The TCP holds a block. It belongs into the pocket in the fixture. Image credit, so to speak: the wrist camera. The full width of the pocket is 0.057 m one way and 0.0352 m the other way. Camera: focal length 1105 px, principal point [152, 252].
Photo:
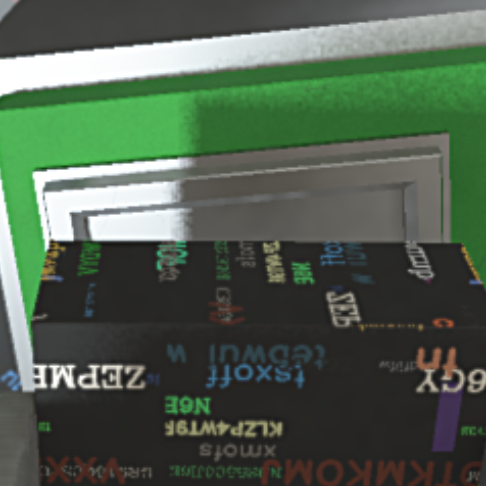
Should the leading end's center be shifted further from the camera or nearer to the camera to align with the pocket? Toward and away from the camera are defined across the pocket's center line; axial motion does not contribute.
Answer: further

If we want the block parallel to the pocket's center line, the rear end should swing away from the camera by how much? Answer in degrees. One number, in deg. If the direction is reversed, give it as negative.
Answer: -4

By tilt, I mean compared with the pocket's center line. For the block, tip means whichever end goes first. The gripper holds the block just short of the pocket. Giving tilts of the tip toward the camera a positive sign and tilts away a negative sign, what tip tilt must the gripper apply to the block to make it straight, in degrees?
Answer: -4°

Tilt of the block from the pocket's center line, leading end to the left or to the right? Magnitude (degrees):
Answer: 2° left

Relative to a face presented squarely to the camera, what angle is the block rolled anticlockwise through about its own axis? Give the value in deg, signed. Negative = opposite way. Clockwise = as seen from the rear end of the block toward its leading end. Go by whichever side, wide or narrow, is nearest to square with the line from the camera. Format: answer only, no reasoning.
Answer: -8

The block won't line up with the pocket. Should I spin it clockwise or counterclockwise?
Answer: Spin it 7° counterclockwise.
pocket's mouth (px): [249, 296]
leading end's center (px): [250, 346]
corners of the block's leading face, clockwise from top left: [49, 238], [461, 242], [432, 445], [59, 441]
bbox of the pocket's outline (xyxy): [82, 192, 411, 390]
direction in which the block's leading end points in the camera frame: [0.02, -0.46, 0.89]
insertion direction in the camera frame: [0.06, -0.40, 0.91]
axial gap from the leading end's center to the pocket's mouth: 42.4 mm
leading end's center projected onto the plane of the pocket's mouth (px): [245, 232]
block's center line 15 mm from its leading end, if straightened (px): [252, 401]
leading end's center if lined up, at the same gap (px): [255, 422]
